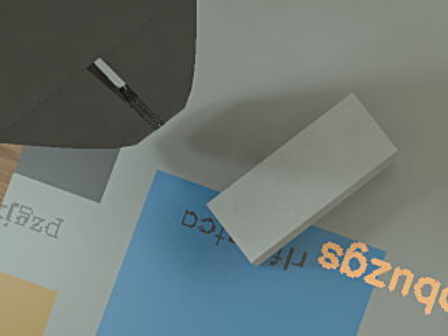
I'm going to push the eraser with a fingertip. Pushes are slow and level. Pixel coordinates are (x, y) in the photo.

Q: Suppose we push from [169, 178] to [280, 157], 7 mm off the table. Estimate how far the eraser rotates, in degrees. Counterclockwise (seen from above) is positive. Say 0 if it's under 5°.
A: 0
